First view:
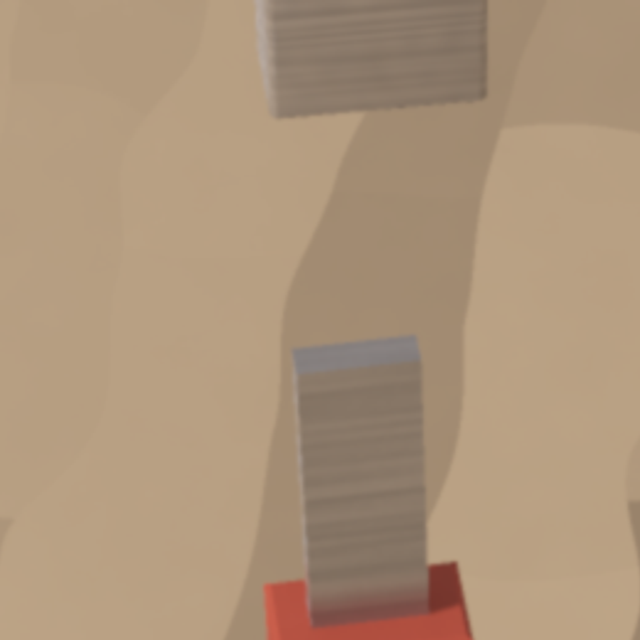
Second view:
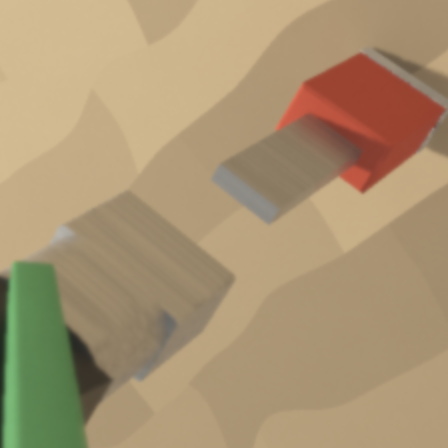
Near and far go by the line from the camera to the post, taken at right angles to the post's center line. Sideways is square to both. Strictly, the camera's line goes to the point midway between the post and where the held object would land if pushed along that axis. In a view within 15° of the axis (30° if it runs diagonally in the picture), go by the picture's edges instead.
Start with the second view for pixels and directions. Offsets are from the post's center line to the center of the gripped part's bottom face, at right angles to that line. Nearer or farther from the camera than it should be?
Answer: nearer

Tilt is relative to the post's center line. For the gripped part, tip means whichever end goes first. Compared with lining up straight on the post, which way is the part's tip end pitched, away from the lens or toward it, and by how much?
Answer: Away from the lens, 2°

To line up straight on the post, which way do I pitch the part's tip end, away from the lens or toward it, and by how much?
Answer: Toward the lens, 2°

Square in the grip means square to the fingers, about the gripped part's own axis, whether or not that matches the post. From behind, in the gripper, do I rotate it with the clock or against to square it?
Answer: against

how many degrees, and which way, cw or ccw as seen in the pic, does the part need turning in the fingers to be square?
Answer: 22° ccw

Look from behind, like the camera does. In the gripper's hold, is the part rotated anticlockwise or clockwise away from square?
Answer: It's rotated clockwise by 22 degrees.
